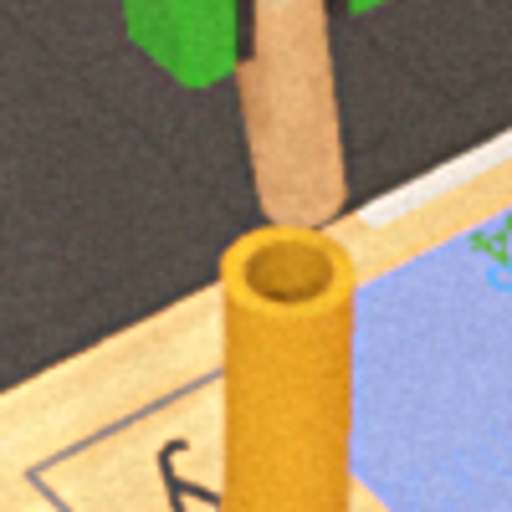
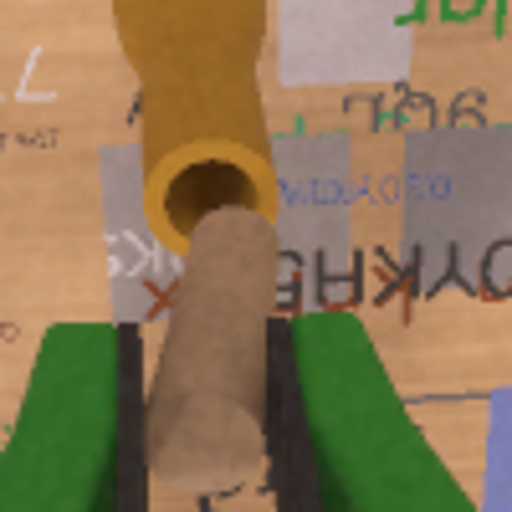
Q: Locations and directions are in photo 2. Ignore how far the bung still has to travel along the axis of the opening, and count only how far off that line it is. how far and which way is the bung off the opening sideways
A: 2 mm right
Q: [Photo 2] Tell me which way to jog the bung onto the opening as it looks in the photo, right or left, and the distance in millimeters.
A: Left, 2 millimeters
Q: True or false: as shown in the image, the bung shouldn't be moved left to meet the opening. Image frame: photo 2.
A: False
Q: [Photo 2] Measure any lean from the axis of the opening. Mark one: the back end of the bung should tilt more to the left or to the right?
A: right
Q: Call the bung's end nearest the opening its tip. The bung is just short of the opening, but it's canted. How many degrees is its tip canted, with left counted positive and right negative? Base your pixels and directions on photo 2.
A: -8°
